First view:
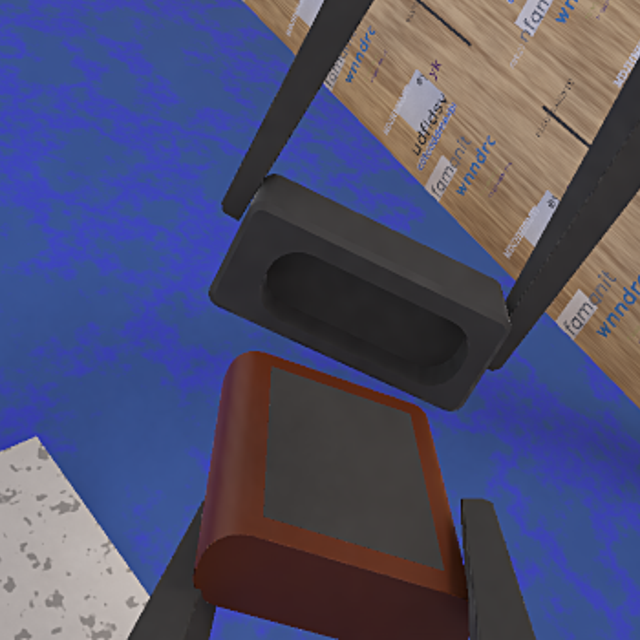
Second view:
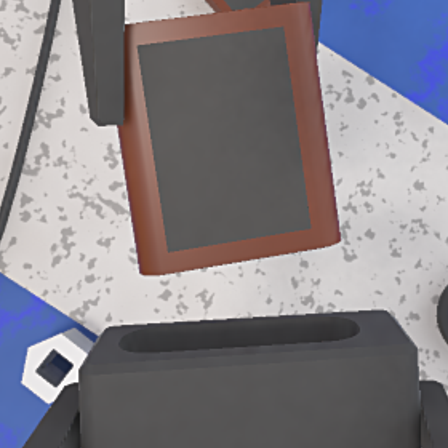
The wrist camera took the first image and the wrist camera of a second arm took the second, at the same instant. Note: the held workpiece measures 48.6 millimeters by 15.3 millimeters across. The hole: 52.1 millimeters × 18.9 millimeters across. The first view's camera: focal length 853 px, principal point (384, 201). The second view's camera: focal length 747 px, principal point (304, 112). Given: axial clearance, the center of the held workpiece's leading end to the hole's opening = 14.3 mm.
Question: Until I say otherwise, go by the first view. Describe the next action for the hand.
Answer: Swing the held workpiece's back end 7° left, pivoting on its leading end. Twist it 2° clockwise, as seen from its back end. Move the held workpiece 6.4 mm right and 15.1 mm towards the camera. Then push it straight in.

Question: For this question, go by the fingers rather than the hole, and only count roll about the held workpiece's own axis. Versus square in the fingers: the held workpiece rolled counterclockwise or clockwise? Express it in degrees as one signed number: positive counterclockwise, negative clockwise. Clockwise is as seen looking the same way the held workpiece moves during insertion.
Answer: -25
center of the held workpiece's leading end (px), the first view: (327, 405)
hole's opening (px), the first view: (365, 320)
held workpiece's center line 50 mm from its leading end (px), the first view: (337, 568)
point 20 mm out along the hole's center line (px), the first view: (361, 364)
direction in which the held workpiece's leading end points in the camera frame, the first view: [-0.10, -0.34, 0.94]
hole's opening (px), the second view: (241, 333)
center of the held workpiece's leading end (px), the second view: (241, 253)
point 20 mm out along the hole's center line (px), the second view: (237, 242)
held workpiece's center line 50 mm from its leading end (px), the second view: (212, 47)
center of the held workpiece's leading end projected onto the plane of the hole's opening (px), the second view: (243, 313)
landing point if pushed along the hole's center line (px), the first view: (332, 372)

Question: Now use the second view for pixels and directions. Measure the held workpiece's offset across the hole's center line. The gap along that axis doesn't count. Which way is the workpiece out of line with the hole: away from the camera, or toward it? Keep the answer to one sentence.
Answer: It is out of line away from the camera.

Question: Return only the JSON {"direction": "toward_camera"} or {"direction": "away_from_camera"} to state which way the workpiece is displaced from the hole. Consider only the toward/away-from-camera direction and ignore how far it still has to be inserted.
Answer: {"direction": "away_from_camera"}
